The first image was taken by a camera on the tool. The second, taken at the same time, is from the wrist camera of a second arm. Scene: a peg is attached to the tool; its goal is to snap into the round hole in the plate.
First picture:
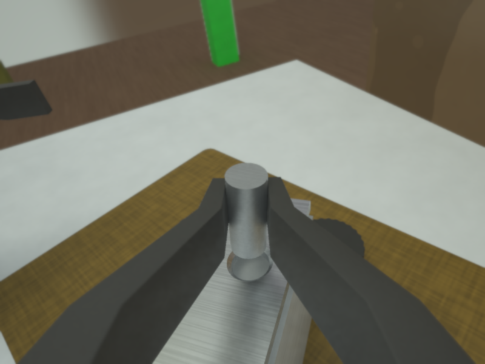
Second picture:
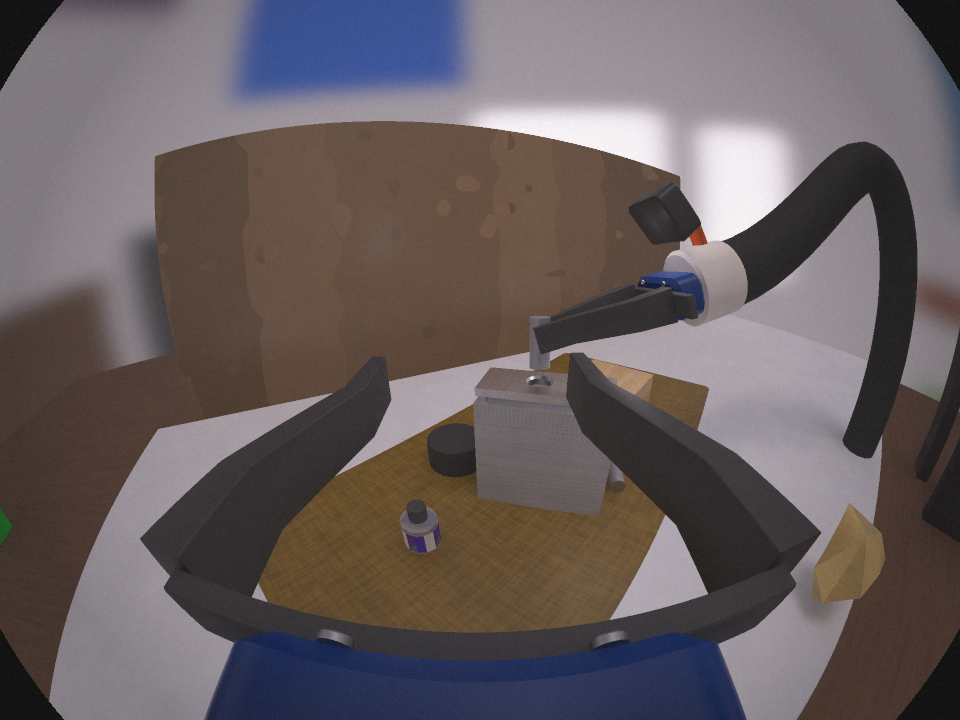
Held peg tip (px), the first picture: [248, 244]
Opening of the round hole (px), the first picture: [249, 261]
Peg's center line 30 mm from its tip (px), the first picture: [246, 191]
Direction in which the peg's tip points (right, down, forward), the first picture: [0.02, 0.78, 0.63]
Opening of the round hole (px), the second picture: [539, 381]
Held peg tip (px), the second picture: [539, 367]
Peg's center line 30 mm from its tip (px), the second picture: [539, 327]
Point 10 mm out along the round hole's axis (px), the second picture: [540, 369]
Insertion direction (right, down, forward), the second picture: [0.03, 0.94, 0.35]
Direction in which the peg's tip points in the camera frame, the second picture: [0.03, 0.97, 0.25]
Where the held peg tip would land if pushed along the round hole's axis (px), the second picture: [539, 380]
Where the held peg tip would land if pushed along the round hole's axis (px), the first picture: [251, 260]
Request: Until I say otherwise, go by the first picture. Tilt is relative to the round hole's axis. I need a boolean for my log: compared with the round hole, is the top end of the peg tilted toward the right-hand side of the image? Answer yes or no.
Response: yes
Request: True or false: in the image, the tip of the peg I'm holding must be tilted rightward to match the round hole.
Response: True
